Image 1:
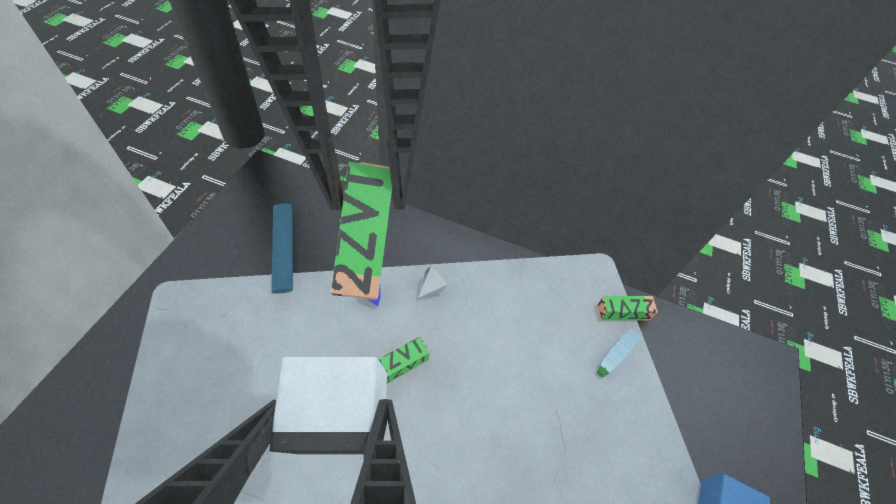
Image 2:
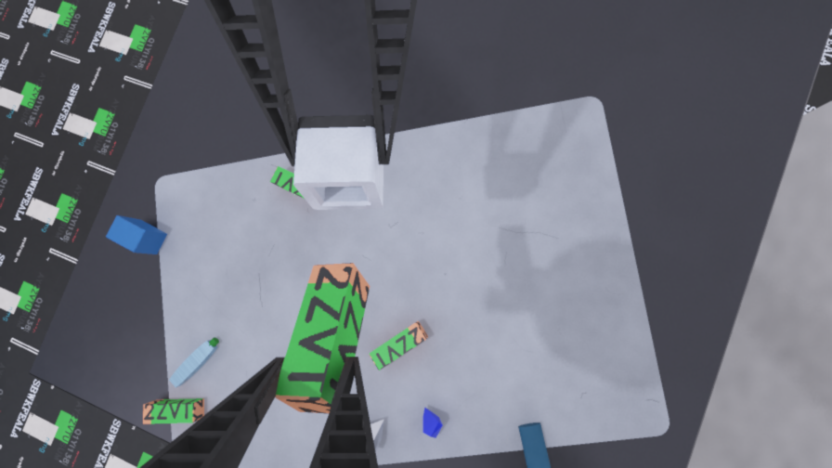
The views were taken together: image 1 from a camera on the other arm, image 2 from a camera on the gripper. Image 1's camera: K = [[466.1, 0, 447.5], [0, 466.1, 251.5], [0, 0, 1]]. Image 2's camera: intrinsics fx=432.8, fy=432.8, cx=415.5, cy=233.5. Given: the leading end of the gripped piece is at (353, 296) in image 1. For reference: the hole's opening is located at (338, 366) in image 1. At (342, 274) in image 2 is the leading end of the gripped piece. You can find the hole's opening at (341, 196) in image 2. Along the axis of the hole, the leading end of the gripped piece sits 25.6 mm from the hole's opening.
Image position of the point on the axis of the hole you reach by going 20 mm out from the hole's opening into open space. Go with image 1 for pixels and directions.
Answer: (345, 303)
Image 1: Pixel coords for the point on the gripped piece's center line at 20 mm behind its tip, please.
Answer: (360, 238)
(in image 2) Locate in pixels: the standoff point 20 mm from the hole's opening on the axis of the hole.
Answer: (339, 252)
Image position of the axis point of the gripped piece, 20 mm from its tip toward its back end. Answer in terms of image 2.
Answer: (329, 327)
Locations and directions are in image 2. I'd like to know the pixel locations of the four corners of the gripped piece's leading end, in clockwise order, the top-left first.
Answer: (316, 264), (353, 262), (368, 283), (333, 285)
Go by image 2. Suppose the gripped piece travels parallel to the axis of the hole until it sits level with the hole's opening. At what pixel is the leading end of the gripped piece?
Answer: (345, 205)
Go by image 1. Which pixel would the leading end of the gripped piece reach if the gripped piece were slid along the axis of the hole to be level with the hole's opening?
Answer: (346, 372)
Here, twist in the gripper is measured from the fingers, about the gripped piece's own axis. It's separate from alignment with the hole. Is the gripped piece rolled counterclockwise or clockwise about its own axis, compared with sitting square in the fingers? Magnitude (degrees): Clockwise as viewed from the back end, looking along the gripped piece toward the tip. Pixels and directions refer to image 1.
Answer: 16° counterclockwise
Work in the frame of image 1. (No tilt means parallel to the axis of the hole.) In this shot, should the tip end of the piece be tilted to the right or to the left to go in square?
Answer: It should be tilted to the right.
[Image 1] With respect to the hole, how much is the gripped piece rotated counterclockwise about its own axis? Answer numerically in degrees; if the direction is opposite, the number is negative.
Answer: +15
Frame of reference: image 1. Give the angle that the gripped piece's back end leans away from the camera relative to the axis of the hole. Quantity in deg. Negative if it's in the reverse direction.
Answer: -21
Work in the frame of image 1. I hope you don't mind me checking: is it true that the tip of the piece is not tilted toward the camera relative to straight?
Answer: Yes
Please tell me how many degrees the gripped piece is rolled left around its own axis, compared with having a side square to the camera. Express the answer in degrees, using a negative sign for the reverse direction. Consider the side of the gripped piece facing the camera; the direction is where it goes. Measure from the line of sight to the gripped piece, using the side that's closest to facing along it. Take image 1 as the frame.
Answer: -3
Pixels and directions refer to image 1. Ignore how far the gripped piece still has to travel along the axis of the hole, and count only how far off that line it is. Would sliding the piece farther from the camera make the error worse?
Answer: Yes
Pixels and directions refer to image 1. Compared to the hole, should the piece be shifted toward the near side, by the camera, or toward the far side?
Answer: Toward the near side, 9 mm.
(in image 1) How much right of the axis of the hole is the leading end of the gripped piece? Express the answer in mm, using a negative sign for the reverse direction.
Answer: +2
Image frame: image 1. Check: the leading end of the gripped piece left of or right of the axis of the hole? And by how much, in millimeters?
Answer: 2 mm right
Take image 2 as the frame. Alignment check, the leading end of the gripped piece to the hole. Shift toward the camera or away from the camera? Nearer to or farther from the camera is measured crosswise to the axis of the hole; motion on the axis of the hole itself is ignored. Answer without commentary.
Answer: Toward
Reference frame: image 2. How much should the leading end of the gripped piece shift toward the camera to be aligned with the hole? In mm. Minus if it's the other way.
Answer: +9
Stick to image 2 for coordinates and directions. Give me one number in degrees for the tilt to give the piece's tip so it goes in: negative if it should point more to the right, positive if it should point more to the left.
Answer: +11°
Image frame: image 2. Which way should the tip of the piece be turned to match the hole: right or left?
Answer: Left
